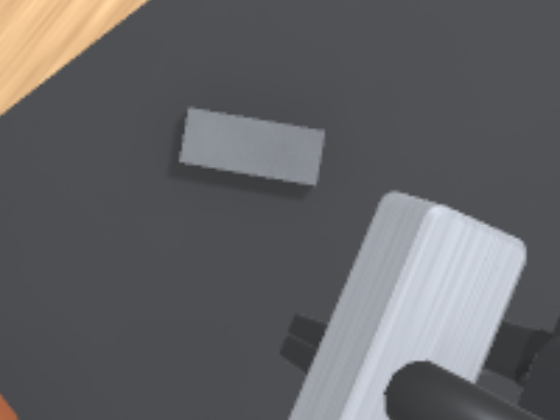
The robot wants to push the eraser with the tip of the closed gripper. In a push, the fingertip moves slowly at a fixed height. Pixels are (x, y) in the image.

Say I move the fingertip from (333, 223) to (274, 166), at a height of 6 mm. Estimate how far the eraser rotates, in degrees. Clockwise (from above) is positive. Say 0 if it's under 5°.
-24
